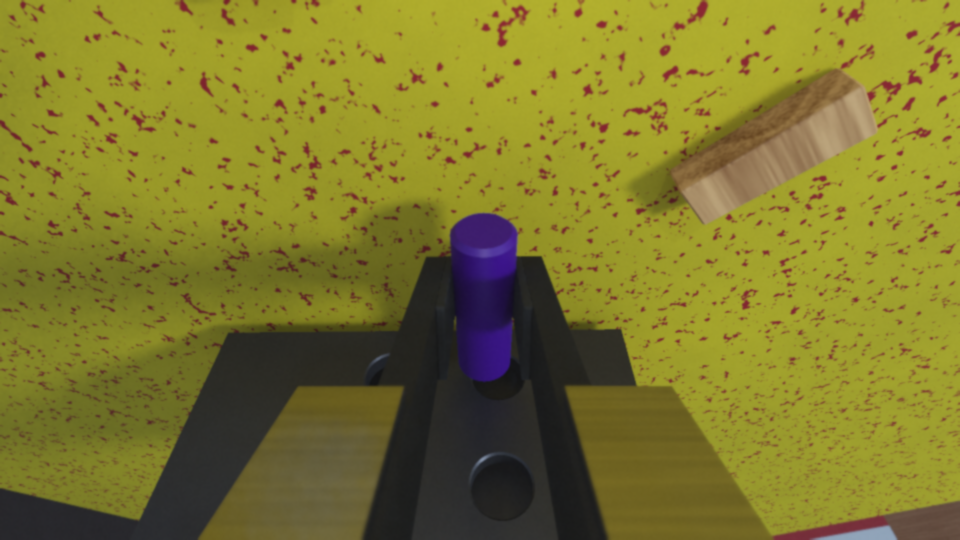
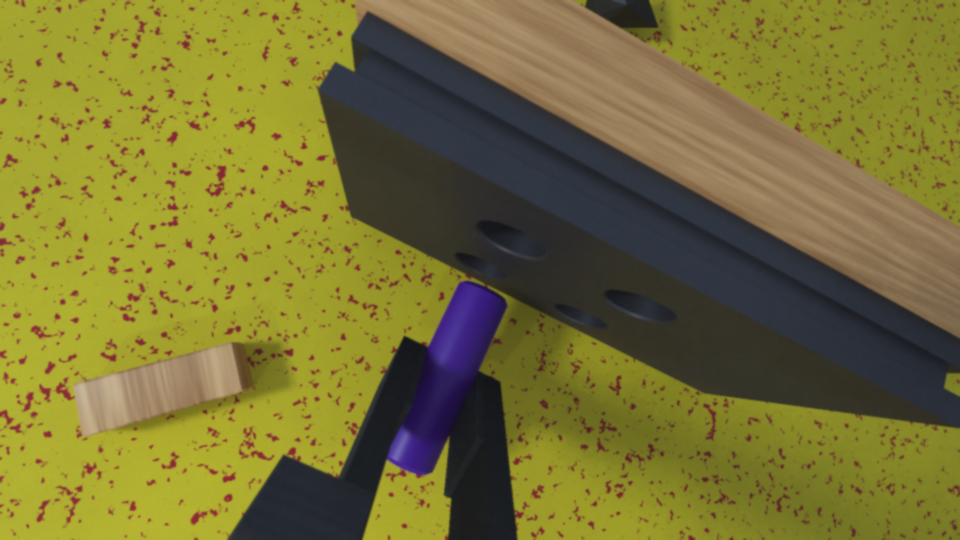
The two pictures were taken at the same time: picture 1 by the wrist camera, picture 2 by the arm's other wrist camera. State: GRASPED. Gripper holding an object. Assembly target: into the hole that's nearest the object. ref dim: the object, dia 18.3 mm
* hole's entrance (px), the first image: (497, 374)
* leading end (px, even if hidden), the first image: (484, 361)
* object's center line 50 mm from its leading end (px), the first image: (483, 257)
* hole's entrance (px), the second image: (480, 267)
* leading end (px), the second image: (484, 290)
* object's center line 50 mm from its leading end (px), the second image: (418, 433)
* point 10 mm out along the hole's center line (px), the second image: (468, 293)
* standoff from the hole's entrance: 6.3 mm
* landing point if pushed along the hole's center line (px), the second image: (492, 274)
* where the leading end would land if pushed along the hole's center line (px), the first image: (484, 371)

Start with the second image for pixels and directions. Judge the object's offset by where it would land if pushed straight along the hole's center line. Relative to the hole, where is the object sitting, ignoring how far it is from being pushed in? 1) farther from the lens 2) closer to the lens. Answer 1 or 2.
1

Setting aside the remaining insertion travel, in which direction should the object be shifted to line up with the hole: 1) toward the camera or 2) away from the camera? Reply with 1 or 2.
1

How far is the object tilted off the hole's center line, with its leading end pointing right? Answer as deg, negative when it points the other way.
0

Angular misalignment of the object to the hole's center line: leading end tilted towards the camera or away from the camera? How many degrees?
towards, 1 degree

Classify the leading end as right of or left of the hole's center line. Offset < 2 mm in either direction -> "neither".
right

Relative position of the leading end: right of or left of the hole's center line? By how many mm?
right, 4.6 mm
